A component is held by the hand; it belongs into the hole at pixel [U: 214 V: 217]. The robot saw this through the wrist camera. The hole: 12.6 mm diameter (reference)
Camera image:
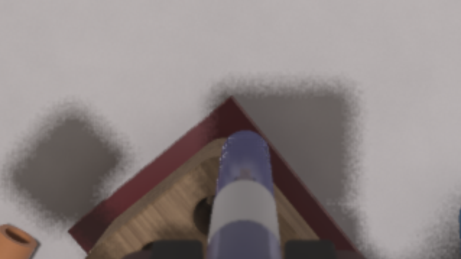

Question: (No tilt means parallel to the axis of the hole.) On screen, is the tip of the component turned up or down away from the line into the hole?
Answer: up
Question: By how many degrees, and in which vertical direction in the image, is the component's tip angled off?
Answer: 4.8° up
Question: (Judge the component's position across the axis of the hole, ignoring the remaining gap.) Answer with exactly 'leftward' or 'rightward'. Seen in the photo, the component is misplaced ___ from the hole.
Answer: rightward
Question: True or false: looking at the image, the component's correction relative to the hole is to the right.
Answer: False
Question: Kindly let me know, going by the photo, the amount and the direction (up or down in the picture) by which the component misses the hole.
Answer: Up, 24.8 mm
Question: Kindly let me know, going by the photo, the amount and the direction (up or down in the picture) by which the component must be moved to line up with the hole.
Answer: Down, 24.8 mm
